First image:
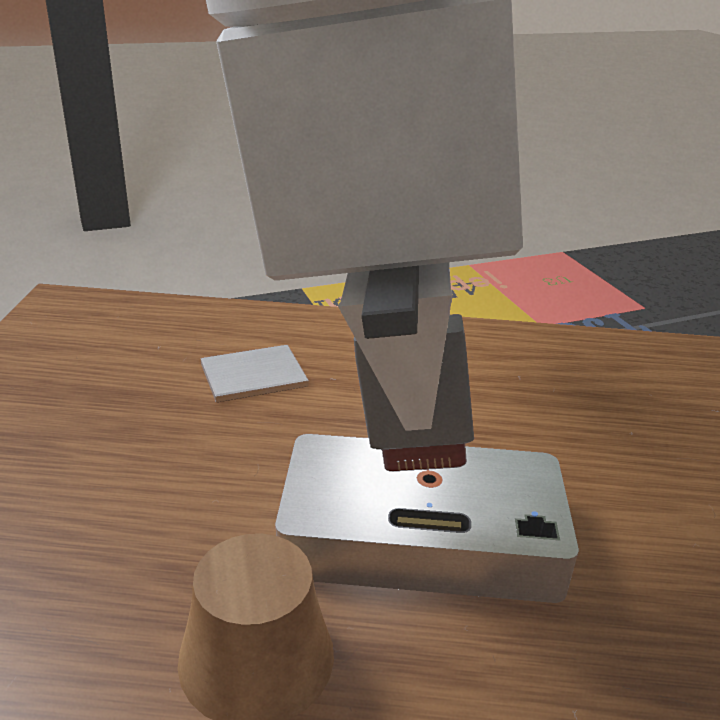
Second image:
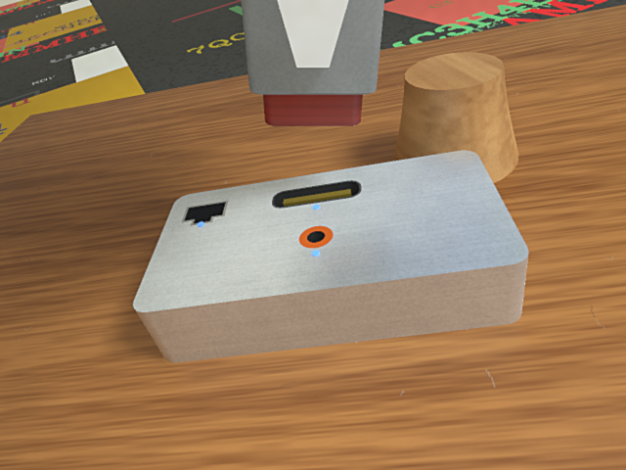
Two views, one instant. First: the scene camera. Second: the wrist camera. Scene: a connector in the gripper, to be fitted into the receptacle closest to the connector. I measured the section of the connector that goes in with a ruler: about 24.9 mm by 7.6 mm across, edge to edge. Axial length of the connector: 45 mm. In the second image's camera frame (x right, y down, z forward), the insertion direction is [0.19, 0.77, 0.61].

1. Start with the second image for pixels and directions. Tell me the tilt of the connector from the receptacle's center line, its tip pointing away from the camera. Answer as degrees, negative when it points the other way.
5
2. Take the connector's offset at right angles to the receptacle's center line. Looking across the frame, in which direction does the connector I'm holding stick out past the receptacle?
To the right.
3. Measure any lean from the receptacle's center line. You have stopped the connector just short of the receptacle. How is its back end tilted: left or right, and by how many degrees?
Right, 10°
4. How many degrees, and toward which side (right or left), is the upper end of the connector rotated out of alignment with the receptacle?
10° to the right
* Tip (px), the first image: [425, 463]
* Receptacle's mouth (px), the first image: [429, 520]
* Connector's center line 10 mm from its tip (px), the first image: [421, 435]
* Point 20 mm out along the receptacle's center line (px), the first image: [435, 471]
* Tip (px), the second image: [312, 119]
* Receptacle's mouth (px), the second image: [316, 194]
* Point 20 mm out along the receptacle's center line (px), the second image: [302, 132]
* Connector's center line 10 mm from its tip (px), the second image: [312, 82]
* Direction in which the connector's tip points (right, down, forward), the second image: [0.00, 0.74, 0.68]
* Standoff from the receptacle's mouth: 23.0 mm
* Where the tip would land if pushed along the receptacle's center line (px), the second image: [327, 192]
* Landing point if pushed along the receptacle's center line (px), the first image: [418, 519]
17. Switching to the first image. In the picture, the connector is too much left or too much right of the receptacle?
Too much left
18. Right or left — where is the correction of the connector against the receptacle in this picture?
Right
